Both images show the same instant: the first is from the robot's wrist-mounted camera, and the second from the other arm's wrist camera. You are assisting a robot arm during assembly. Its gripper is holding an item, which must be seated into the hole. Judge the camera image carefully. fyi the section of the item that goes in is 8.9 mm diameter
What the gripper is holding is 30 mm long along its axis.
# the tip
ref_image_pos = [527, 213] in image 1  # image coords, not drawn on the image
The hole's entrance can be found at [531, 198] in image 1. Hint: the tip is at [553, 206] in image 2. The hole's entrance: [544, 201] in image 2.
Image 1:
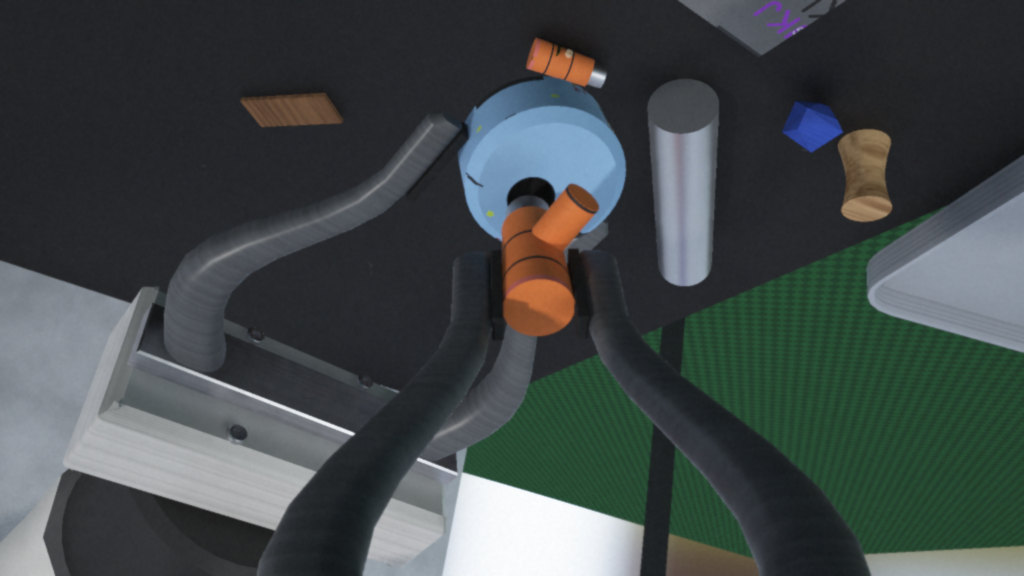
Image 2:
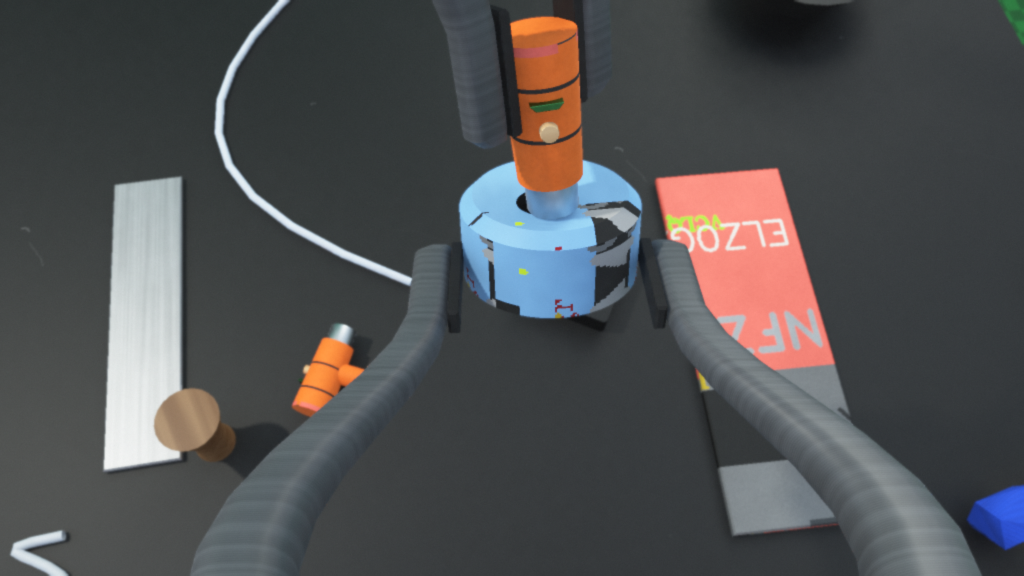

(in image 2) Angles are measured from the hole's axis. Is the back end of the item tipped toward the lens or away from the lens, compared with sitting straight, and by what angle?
Toward the lens, 3°
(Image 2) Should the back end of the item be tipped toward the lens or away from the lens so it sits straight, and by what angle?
Away from the lens, 3°
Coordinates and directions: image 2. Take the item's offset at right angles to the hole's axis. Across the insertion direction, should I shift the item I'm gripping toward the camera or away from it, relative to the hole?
I should shift it away from the camera.
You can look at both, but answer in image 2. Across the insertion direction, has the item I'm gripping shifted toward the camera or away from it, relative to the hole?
It has shifted toward the camera.
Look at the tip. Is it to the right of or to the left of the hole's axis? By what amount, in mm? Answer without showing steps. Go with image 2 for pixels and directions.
Right, 2 mm
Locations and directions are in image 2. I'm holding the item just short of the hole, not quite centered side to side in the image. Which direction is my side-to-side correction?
Leftward.
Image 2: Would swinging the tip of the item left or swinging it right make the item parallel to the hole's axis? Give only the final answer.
Left
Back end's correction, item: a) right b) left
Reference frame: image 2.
a
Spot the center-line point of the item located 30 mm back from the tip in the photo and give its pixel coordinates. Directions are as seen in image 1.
[538, 307]
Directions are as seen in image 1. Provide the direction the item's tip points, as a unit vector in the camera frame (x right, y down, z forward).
[-0.05, -0.60, 0.80]
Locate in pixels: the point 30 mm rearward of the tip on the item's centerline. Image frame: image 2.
[536, 34]
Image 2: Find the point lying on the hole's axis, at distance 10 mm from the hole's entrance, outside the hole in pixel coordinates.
[544, 148]
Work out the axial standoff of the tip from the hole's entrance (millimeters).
1 mm
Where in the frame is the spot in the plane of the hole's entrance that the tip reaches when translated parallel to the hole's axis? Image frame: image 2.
[553, 209]
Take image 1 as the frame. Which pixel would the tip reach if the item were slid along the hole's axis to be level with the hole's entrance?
[527, 211]
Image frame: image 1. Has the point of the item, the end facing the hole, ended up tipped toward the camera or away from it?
Away from it
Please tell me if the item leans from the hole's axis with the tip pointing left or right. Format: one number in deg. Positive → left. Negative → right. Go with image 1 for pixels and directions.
-5
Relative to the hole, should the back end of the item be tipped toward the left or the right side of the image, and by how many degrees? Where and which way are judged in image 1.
Toward the right side, 5 degrees
